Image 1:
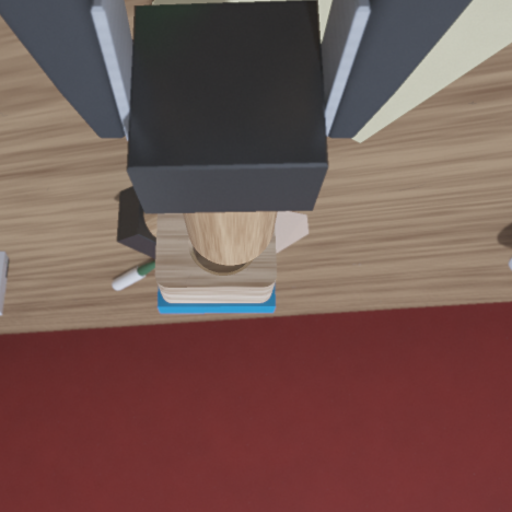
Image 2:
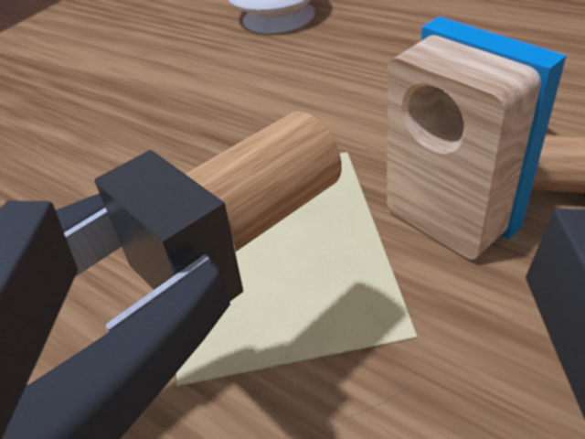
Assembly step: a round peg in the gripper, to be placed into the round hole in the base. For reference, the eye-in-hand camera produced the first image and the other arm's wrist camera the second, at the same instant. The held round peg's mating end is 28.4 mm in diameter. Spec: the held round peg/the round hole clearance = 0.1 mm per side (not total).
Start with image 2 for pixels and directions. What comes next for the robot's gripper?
Swing the round peg's rear end 4° to the far side, pivoting on its tip. Shift the round peg 1.66 cm toward the bottom of the picture and 1.51 cm to the far side. Then guide it straight in.
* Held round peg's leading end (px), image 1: (230, 223)
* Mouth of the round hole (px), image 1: (223, 242)
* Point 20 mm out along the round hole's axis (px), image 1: (223, 223)
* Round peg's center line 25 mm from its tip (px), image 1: (229, 187)
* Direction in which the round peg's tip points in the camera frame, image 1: [0.04, 0.24, 0.97]
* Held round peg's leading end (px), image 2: (311, 149)
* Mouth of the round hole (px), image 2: (431, 119)
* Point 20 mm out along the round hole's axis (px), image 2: (400, 142)
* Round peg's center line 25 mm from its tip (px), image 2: (256, 184)
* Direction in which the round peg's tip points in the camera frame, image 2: [0.73, -0.51, 0.47]
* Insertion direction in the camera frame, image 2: [0.74, -0.54, 0.41]
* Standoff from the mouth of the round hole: 6.50 cm
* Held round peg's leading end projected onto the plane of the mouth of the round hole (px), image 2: (431, 70)
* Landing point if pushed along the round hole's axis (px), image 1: (228, 288)
